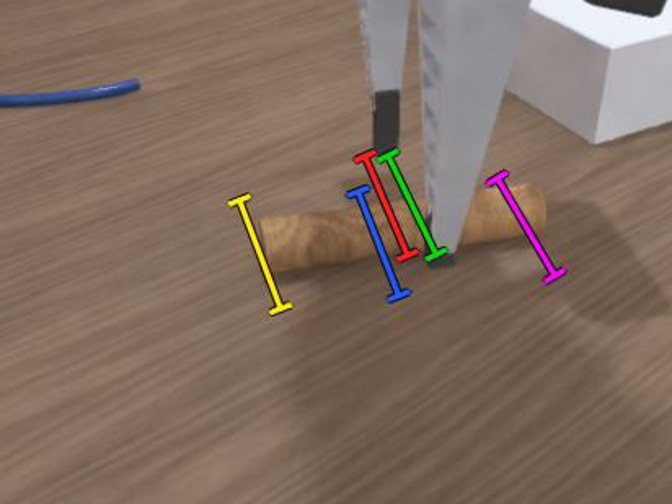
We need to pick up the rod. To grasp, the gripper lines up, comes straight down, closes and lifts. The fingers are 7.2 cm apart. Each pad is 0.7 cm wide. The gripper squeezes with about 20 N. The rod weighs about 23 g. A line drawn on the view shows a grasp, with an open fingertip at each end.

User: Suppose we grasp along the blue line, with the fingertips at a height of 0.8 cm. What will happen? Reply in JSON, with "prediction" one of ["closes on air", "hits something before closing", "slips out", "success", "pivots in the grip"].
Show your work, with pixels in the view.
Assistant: Open fingertips: (358, 191) and (398, 295)
Way in: clear.
The fingers overlap it by 1.2 cm from their tips.
Width at the pads: 2.0 cm
Once gripped, the pads press on it head-on.
Weight: about 23 g
Center of mass: (403, 226), 1.2 cm horizontally from the middle of where it's gripped
The pads can hold that.
Answer: {"prediction": "success"}
